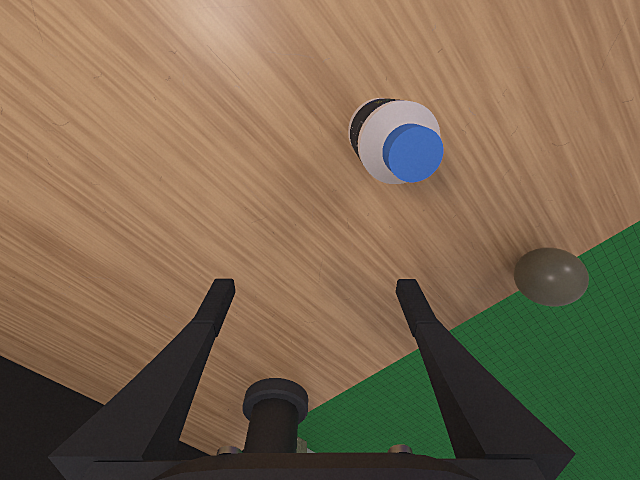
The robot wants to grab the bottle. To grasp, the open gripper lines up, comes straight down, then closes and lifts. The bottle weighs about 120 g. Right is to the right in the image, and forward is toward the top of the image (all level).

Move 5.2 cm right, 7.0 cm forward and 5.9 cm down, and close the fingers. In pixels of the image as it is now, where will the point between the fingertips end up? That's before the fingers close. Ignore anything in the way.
(407, 121)

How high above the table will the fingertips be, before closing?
8.3 cm

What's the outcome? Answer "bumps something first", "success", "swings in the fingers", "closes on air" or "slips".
slips

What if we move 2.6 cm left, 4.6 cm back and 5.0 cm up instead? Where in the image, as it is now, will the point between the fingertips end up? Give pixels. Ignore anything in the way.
(252, 451)

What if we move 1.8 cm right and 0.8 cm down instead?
(351, 276)

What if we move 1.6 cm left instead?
(283, 286)

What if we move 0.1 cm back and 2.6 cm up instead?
(315, 326)
